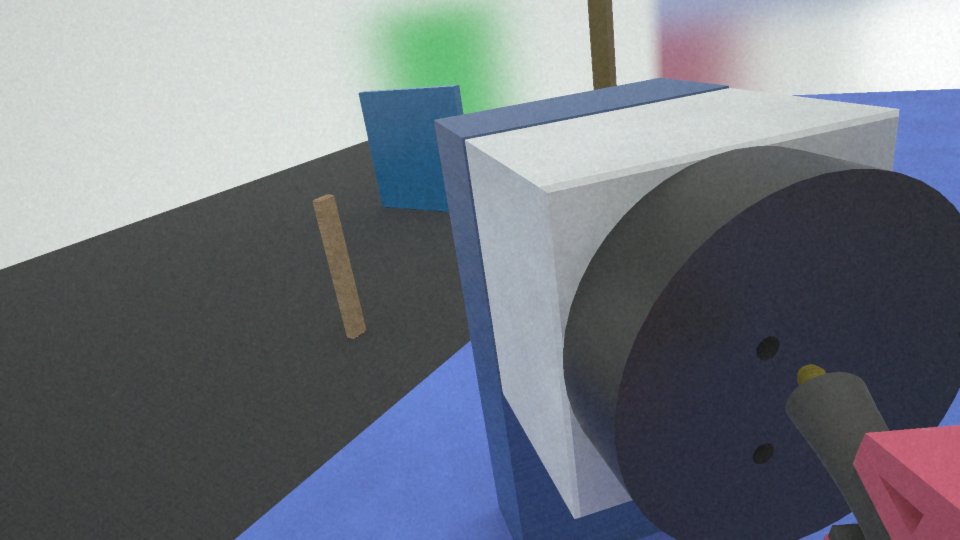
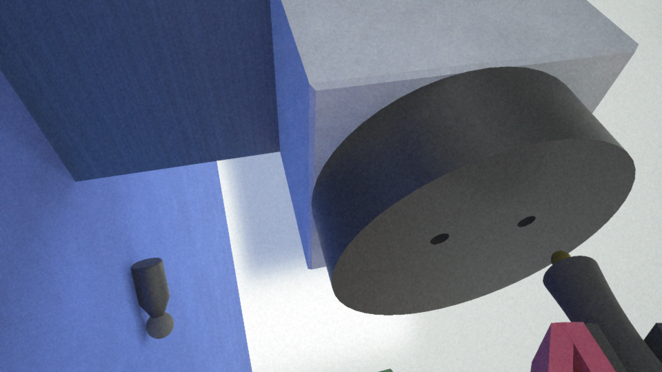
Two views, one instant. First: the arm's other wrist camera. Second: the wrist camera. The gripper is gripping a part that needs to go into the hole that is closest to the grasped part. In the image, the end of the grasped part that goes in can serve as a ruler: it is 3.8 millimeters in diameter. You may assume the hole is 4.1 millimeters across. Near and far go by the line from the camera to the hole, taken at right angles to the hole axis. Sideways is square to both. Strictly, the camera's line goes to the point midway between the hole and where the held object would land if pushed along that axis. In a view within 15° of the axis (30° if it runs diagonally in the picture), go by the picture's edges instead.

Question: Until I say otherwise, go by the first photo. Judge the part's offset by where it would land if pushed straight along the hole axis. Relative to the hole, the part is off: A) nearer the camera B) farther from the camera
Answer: A

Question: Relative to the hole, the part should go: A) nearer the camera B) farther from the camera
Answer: B

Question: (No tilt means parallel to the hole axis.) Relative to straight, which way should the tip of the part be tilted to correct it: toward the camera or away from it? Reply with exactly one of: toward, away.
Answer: toward

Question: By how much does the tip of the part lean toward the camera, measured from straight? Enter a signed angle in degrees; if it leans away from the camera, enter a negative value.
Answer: -2.7°

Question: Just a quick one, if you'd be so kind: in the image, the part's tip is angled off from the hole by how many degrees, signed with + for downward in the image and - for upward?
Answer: -20.4°

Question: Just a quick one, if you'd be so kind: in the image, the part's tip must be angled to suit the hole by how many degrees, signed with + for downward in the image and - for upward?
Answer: +20.4°
